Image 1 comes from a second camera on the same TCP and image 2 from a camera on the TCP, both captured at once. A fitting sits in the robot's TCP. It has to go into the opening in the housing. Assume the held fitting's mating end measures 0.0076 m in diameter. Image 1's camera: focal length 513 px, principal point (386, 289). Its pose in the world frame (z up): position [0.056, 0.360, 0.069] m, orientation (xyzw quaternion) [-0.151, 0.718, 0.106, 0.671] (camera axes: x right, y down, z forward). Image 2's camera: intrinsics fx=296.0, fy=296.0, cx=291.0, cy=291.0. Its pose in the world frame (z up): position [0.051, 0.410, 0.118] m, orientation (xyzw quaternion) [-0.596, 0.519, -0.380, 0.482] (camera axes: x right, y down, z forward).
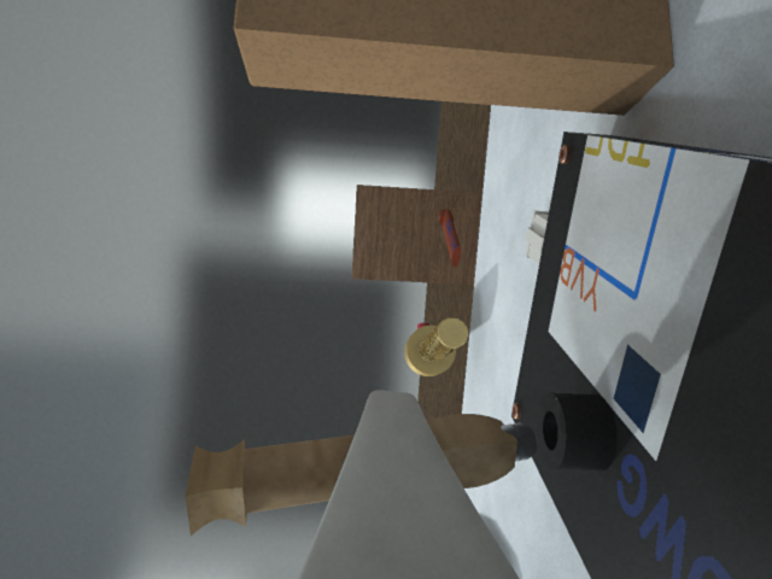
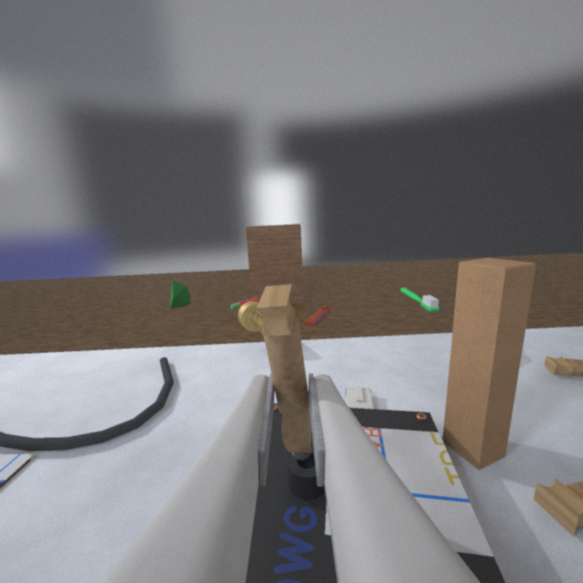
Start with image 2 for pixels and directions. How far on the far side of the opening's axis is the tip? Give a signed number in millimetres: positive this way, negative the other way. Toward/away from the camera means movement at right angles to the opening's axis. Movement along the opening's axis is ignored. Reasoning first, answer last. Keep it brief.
Image 2: tip at (302, 452), opening at (307, 460)
Image 1: tip at (529, 440), opening at (550, 430)
Let g be the gap along the axis, d the offset away from image 2's camera, and s the offset to the right in image 2
s ≈ -1.8 mm
In image 2 it looks 2.5 mm out along the axis: 0.72 g + 0.7 d + 0.01 s = 2.5
In image 1 it looks 4.3 mm out along the axis: 0.93 g + 0.34 d - 0.17 s = 4.3
Solving: g = 4.8 mm, d = -1.3 mm
So: -1.3

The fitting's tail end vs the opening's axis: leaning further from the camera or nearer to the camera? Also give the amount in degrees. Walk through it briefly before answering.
Tip at (302, 452)
50 mm back along its center line: (283, 345)
If it were straight, that would be at (296, 333)
The difference has a component of 10.0 px nearer to the camera
At about 1.21 px/mm, that's 10.0 / 1.21 = 8.3 mm
Its tail end leans asin(8.3 / 50) = 10° that way, so its tip points further from the camera
So: 10 deg nearer

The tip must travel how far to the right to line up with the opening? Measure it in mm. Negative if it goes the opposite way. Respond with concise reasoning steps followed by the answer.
Tip at (302, 452), opening at (307, 460)
Gap along the axis ≈ 4.7 mm
Pushed straight in, it lands at (302, 462)
Its miss has a component of 4.6 px to the left
Scale that way ≈ 2.53 px/mm
Offset = 4.6 / 2.53 = 1.8 mm
So: 1.8

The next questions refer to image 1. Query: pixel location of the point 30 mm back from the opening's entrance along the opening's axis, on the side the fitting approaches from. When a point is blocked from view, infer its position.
(412, 426)

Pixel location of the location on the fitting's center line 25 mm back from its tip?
(417, 456)

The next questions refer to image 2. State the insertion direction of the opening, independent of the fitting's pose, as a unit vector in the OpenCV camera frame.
[0.05, 0.97, 0.25]

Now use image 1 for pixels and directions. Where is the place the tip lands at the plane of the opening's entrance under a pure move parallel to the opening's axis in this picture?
(551, 440)
